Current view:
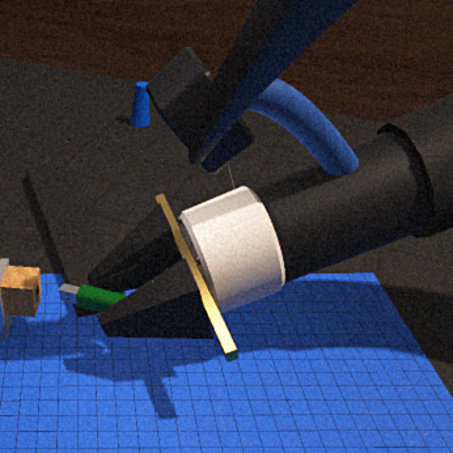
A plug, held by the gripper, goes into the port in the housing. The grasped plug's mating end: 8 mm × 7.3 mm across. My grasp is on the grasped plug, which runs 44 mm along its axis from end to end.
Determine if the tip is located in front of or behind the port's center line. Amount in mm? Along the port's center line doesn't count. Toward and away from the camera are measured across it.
Unclear from this view: probably between 7.0 mm in front and 11.0 mm behind. I'd look again from closer, or from another side.
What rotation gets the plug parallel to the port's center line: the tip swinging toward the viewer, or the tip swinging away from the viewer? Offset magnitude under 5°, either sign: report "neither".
toward
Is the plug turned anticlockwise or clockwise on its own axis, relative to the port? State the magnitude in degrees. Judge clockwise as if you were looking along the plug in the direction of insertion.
Can't tell exactly from this view: probably between 30° clockwise and 15° anticlockwise. A closer look or another angle would help.
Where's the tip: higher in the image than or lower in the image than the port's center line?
higher
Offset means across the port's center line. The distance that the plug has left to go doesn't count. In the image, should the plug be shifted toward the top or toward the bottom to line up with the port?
Toward the bottom
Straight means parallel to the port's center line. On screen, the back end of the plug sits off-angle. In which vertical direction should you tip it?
Up
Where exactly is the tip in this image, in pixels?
(62, 290)
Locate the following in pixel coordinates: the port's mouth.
(37, 292)
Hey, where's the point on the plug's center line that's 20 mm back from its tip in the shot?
(92, 298)
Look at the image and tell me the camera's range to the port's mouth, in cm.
32.1 cm
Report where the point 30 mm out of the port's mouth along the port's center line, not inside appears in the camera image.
(87, 297)
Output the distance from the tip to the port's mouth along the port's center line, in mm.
14.9 mm
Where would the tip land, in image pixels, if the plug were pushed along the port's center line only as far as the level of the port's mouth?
(37, 288)
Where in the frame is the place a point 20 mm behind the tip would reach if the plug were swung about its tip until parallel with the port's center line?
(95, 293)
